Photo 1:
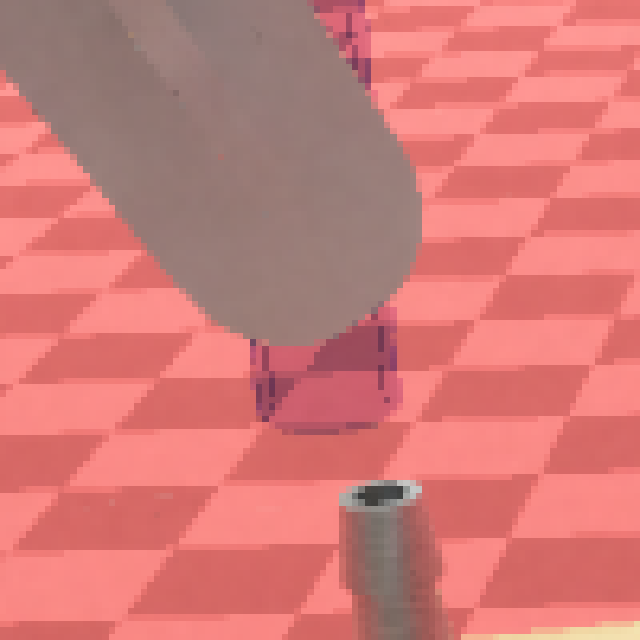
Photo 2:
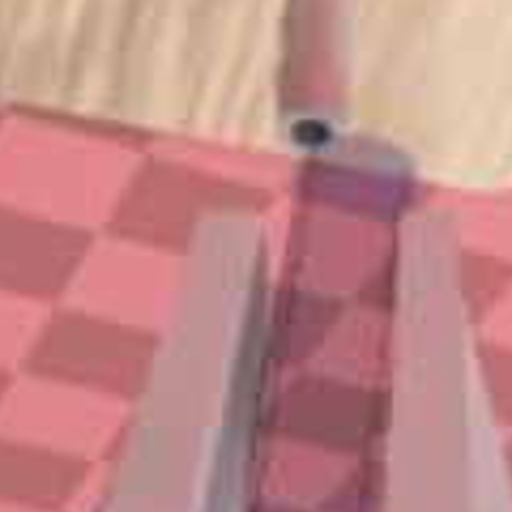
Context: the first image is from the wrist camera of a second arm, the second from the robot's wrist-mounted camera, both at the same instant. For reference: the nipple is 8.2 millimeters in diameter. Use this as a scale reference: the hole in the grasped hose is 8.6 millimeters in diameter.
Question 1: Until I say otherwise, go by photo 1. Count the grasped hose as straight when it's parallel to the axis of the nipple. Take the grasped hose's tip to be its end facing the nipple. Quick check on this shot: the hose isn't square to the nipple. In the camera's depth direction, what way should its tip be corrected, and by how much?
Toward the camera, 5°

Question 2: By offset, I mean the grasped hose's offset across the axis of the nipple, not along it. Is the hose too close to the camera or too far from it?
Too far

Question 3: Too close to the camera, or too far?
Too far.

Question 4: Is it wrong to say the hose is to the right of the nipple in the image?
Yes

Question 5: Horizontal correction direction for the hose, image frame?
right
